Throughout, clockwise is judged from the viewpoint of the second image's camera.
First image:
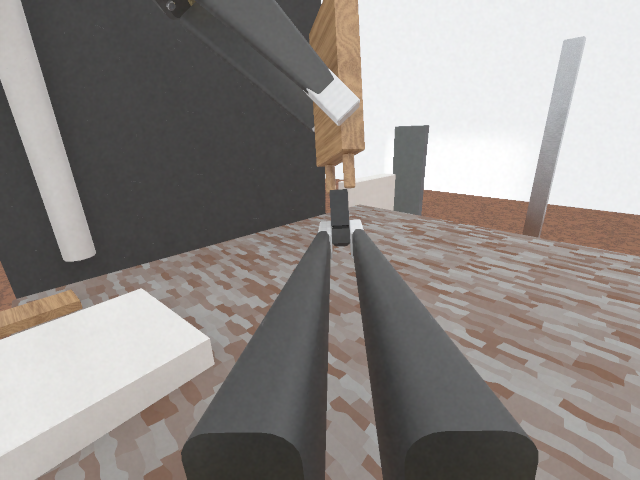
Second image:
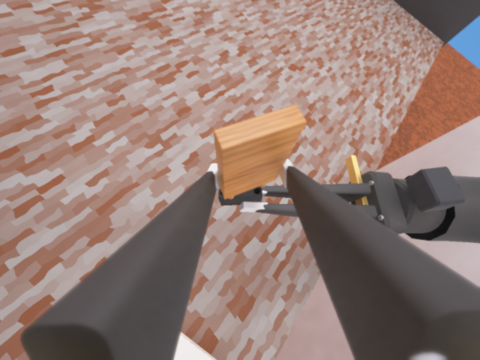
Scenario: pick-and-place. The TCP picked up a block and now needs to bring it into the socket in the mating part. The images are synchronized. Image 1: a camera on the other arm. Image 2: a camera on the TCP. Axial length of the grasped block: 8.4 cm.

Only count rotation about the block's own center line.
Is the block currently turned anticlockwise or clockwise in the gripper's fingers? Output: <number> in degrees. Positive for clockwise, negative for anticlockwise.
-20
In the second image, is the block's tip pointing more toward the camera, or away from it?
away
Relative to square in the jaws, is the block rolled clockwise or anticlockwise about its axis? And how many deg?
anticlockwise, 20°
